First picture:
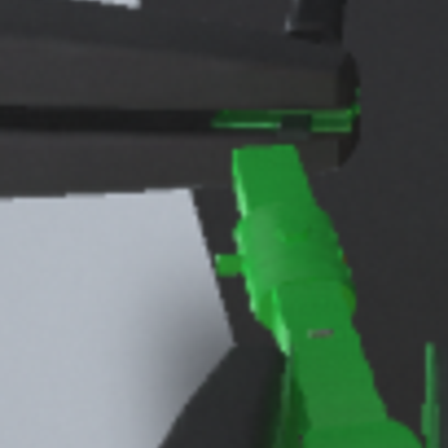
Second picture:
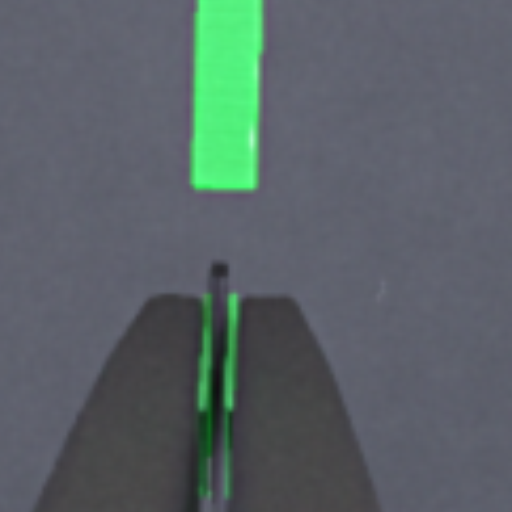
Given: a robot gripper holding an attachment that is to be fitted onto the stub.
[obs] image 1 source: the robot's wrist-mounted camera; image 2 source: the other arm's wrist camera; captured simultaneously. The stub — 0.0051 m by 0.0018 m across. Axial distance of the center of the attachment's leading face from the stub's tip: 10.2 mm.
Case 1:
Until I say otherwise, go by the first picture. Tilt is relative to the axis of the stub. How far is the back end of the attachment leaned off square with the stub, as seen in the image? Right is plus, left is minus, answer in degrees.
12°

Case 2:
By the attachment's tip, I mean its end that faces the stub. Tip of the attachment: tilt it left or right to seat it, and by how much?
Right by 12°

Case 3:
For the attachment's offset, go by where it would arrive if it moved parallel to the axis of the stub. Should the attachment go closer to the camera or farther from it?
Closer
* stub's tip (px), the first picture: (293, 135)
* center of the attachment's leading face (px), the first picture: (264, 164)
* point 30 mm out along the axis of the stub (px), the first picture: (278, 214)
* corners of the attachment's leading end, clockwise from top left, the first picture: (232, 148), (294, 143), (295, 180), (234, 185)
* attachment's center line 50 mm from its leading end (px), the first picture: (315, 335)
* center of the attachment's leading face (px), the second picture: (224, 185)
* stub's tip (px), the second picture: (219, 270)
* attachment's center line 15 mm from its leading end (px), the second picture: (229, 35)
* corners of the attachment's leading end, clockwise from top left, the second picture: (196, 181), (254, 183), (254, 190), (191, 188)
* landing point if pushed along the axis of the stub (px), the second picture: (225, 281)
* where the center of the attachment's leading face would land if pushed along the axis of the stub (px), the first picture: (270, 139)
